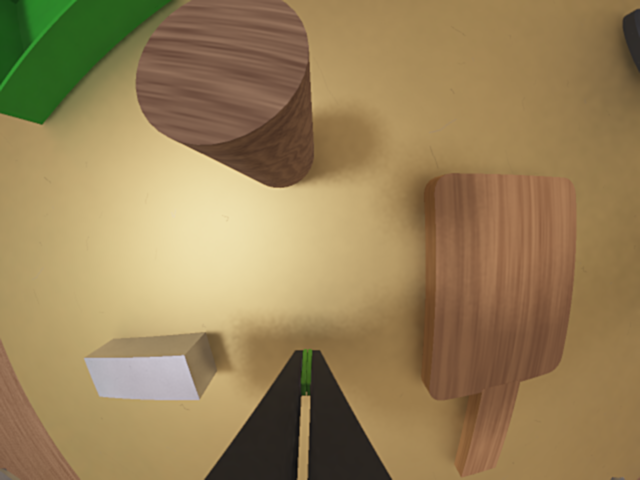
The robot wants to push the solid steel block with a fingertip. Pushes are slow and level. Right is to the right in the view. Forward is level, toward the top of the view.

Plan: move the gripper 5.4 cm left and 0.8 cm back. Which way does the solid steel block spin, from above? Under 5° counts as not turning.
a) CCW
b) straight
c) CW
b
